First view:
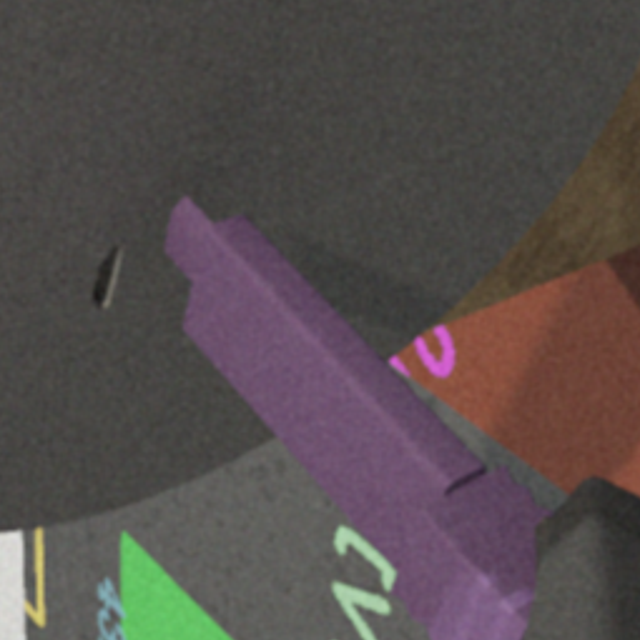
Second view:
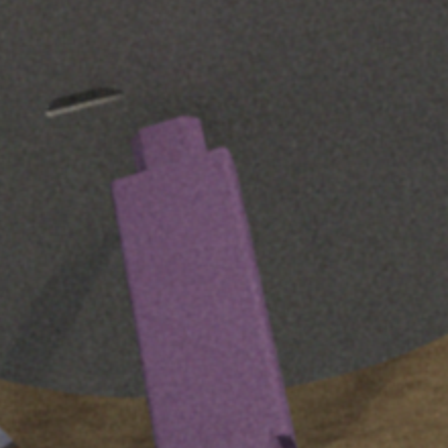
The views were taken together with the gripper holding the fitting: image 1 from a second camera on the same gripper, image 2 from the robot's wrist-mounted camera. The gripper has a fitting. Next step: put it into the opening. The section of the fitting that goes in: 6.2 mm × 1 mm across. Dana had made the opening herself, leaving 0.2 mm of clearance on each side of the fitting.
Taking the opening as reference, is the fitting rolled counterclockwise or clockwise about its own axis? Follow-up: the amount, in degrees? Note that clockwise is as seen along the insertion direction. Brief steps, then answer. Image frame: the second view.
Across its leading end, its midline runs from [129, 136] to [196, 115]
Matched to the opening, that would run from [129, 137] to [196, 114]
So it's rolled about 1° clockwise
=> clockwise, 1 deg

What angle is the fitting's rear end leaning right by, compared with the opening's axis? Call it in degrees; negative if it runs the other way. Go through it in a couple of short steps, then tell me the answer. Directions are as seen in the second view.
Leading end at [163, 126]
30 mm back along its center line: [224, 438]
If it were straight, that would be at [182, 445]
The difference has a component of 41.8 px right
At about 13.2 px/mm, that's 41.8 / 13.2 = 3.2 mm
Its rear end leans asin(3.2 / 30) = 6° that way, so its leading end points left
=> 6

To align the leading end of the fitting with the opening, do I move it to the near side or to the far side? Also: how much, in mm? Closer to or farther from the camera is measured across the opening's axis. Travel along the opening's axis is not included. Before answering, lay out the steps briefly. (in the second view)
The second view: leading end at [163, 126], opening at [82, 99]
The first view: leading end at [173, 228], opening at [105, 279]
Let g be the gap along the axis, d the offset away from the second view's camera, and s the offset to the right in the second view
s ≈ 6.7 mm
In the second view it looks 2.1 mm out along the axis: 0.76 g + 0.65 d - 0.02 s = 2.1
In the first view it looks 6.0 mm across the axis (right is positive): 0.66 d + 0.75 s = 6.0
Solving: g = 1.7 mm, d = 1.5 mm
=> near side, 1.5 mm

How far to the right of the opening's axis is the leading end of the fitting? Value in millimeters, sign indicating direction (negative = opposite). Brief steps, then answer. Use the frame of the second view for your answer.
Leading end at [163, 126], opening at [82, 99]
Gap along the axis ≈ 1.7 mm
Pushed straight in, it lands at [162, 109]
Its miss has a component of 79.4 px right
Scale that way ≈ 11.93 px/mm
Offset = 79.4 / 11.93 = 6.7 mm
=> 6.7

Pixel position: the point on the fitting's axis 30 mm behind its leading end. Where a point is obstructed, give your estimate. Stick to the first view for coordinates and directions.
[429, 508]

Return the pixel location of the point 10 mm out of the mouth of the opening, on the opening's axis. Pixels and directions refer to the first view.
[174, 375]

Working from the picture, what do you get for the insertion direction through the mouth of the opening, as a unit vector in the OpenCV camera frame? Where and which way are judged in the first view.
[-0.61, -0.63, 0.47]

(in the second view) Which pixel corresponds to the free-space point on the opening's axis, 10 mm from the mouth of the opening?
[85, 198]

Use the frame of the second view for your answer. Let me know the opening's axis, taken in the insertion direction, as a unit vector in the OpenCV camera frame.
[-0.07, -0.92, 0.39]

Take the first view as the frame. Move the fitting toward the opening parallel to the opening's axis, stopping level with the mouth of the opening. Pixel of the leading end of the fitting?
[161, 212]
